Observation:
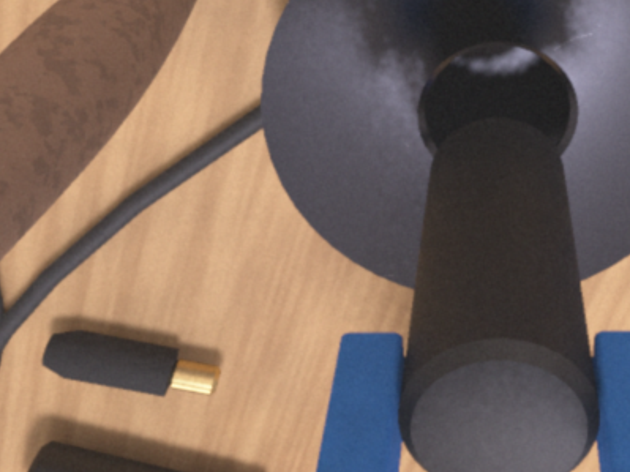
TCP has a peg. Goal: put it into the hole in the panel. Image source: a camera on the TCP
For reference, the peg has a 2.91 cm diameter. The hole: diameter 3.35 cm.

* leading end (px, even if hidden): (497, 173)
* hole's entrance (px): (498, 115)
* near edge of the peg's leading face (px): (491, 122)
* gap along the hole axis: 0.013 m
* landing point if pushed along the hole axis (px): (494, 144)
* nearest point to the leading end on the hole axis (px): (501, 144)
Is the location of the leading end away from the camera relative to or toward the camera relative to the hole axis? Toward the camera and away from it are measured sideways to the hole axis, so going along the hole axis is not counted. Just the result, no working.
away
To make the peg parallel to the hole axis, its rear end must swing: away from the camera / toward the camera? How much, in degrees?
away, 2 degrees
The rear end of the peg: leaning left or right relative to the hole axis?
left
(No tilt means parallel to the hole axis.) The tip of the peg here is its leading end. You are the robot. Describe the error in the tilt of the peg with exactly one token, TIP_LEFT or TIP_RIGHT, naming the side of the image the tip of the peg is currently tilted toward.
TIP_RIGHT
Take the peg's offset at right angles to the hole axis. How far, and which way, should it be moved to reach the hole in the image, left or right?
2 mm right
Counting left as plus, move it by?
-2 mm
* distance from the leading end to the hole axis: 0.007 m
